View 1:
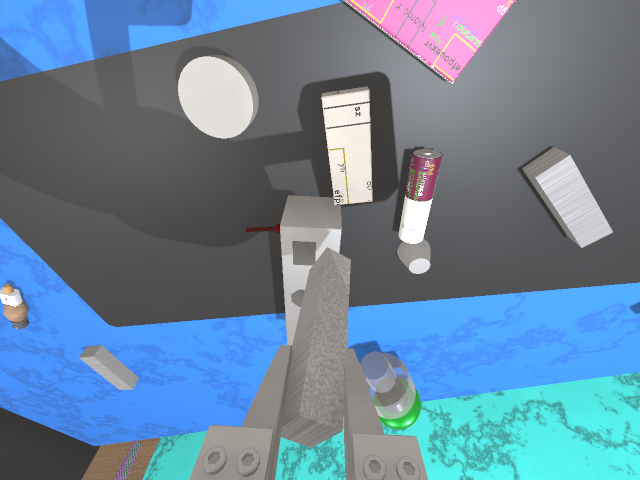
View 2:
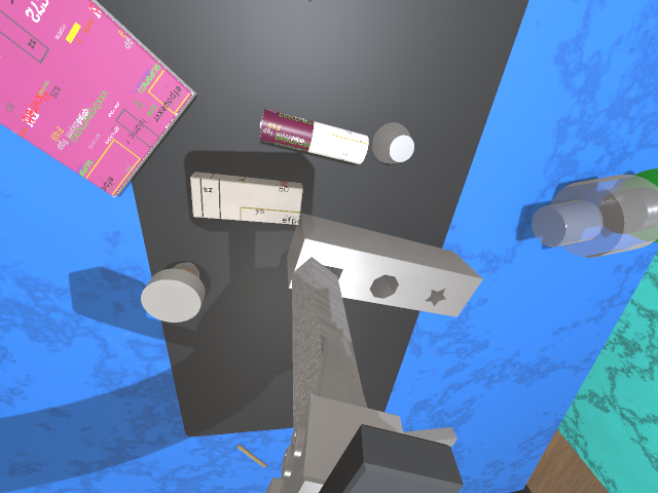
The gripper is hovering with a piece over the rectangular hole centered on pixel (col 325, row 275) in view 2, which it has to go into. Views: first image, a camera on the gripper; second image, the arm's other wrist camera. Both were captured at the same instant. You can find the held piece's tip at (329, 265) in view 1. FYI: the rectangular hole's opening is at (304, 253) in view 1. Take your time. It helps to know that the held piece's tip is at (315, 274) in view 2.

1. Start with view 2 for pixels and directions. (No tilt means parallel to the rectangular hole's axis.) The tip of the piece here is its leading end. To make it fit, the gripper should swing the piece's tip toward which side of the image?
Left
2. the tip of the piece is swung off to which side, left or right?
right
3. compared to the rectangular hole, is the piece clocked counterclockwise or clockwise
clockwise
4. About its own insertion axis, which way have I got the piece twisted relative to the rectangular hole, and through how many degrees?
Clockwise, through 27.3 degrees.
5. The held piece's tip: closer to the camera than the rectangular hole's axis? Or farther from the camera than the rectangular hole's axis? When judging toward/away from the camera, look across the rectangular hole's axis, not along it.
Closer
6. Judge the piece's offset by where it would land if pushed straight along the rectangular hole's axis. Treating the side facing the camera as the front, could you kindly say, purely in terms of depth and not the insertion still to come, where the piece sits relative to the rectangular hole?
In front of it
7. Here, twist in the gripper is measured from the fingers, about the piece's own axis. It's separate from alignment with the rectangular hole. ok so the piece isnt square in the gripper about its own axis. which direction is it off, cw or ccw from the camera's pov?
cw
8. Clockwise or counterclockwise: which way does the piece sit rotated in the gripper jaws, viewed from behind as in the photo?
Clockwise
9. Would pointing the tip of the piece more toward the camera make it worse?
Yes
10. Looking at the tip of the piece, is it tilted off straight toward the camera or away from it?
Toward
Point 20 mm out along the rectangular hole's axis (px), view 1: (301, 274)
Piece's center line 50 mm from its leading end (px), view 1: (318, 345)
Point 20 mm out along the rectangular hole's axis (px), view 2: (329, 294)
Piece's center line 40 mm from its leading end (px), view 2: (322, 334)
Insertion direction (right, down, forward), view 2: [-0.15, -0.48, 0.86]
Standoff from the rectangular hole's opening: 27.3 mm
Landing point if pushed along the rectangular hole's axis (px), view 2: (310, 250)
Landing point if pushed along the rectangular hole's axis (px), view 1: (329, 236)
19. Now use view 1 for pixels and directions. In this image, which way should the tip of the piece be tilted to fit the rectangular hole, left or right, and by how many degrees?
Left, 5.0 degrees
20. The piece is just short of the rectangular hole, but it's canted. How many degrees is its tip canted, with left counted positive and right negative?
-5.0°
